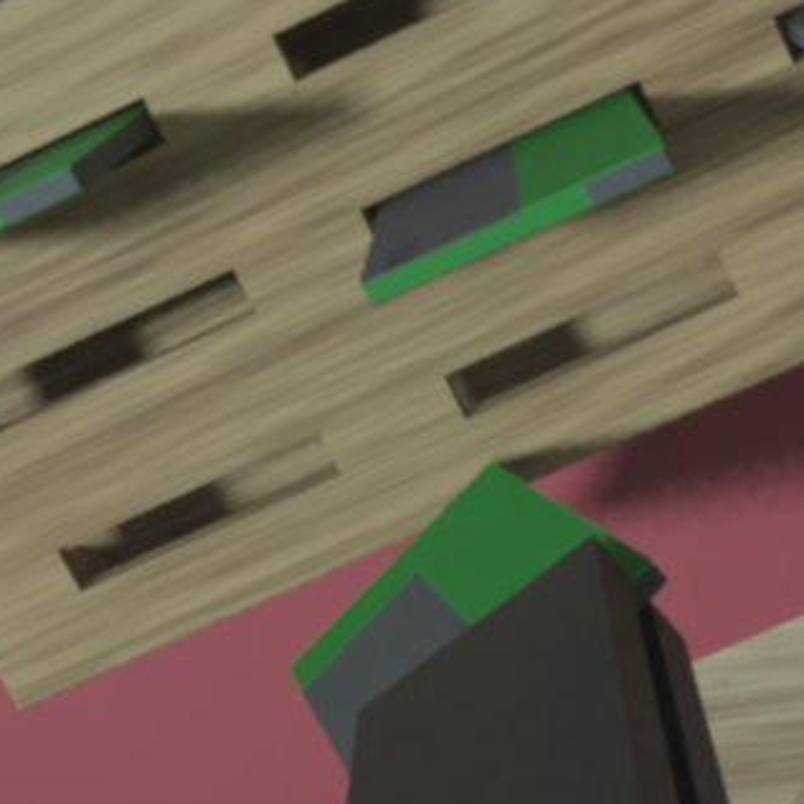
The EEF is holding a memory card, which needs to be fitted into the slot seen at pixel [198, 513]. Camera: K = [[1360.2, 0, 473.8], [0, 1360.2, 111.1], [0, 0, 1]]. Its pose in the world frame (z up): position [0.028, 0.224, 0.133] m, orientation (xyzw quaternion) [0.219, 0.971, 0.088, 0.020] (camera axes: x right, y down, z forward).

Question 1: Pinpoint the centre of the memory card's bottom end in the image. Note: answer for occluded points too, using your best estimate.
x=398, y=569
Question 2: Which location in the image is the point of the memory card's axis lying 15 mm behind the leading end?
x=453, y=625
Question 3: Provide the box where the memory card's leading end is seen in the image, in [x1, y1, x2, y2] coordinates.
[287, 460, 503, 684]
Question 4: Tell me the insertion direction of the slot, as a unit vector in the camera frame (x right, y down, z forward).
[0.00, -0.18, 0.98]
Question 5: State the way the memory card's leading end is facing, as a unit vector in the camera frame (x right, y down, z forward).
[-0.33, 0.04, 0.94]
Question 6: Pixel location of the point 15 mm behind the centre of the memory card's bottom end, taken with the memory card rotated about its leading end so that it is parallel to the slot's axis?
x=388, y=671
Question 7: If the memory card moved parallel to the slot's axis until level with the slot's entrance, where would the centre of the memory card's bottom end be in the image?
x=401, y=542
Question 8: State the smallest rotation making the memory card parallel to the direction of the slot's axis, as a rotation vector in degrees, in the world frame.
[-3, 23, 0]
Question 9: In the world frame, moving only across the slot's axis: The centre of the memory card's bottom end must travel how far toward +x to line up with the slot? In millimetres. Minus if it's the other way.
15
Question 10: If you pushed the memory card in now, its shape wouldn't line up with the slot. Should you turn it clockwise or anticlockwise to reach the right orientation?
Turn it clockwise.
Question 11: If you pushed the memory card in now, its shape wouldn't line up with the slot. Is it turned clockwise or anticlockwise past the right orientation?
It's turned anticlockwise past it.
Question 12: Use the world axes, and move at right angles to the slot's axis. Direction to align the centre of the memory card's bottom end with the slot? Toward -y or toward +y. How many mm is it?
-y, 10 mm
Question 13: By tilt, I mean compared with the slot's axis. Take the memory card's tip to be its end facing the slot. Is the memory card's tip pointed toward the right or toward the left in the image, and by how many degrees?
Toward the left, 15.2°
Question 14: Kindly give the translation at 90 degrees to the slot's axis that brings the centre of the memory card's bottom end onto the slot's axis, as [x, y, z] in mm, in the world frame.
[15.1, -10.4, 0.0]
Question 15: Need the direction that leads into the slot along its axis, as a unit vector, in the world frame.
[0.00, 0.00, -1.00]
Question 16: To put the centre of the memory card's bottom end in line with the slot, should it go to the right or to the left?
left
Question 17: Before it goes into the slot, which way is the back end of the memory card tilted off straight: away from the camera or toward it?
The back end is tilted 17.1° toward the camera.
